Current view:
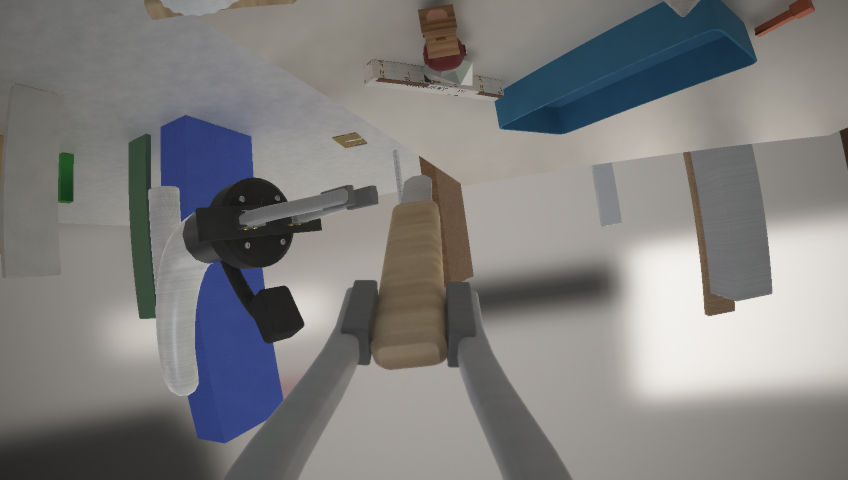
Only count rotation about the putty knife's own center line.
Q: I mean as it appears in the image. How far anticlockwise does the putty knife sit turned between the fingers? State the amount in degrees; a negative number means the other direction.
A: 10
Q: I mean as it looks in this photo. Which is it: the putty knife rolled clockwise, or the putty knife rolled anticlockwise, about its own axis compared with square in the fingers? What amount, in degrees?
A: anticlockwise, 10 degrees
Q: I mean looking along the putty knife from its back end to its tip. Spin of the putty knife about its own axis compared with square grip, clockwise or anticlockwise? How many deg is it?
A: anticlockwise, 10 degrees
